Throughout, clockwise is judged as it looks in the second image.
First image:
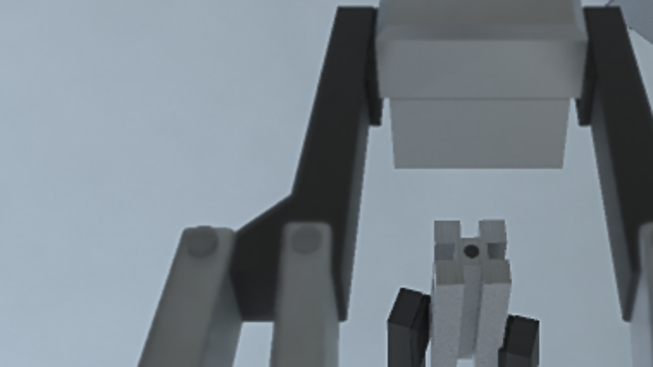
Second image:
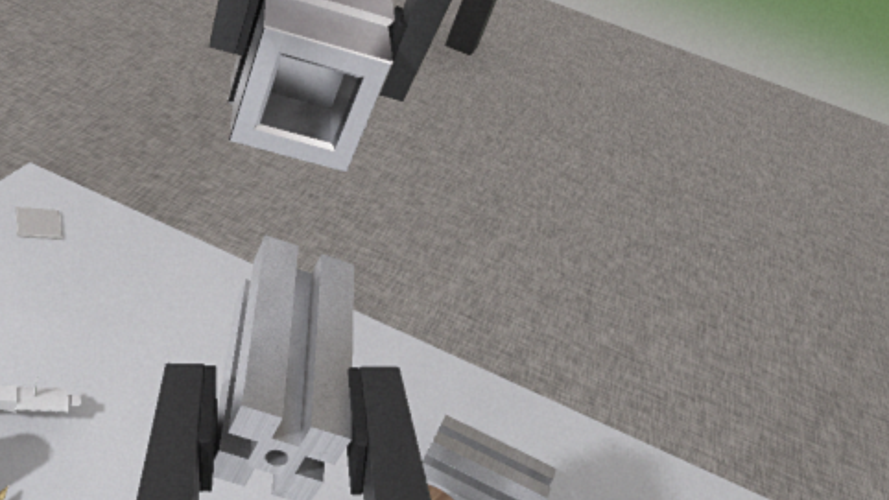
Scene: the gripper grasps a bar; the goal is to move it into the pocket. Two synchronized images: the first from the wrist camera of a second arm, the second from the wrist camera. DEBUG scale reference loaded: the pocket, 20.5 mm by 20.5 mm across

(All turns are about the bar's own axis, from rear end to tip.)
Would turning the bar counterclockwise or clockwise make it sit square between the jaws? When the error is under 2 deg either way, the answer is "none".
counterclockwise
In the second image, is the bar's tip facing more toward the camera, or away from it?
away
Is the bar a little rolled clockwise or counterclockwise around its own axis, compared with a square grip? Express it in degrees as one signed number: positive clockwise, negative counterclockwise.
19
